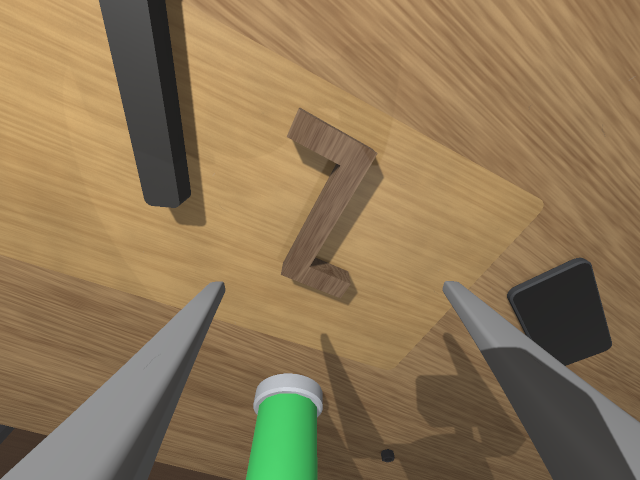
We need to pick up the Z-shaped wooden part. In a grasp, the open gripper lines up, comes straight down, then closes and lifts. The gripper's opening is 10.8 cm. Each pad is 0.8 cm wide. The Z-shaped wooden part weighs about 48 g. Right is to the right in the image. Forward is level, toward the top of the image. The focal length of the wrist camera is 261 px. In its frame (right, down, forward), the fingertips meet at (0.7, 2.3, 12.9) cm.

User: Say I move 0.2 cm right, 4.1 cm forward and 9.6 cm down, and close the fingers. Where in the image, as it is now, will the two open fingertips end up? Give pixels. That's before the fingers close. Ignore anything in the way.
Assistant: (257, 158) and (403, 159)

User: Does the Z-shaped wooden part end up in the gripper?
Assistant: Yes.

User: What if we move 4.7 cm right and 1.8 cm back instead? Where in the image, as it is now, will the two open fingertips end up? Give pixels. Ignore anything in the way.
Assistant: (321, 312) and (523, 311)

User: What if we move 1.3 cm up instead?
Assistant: (216, 304) and (454, 303)

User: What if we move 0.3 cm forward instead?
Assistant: (223, 281) and (444, 280)

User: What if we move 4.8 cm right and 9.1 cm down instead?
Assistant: (320, 212) and (454, 213)

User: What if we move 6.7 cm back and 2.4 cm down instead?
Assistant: (252, 339) and (406, 338)

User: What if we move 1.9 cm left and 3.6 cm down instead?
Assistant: (211, 248) and (387, 248)
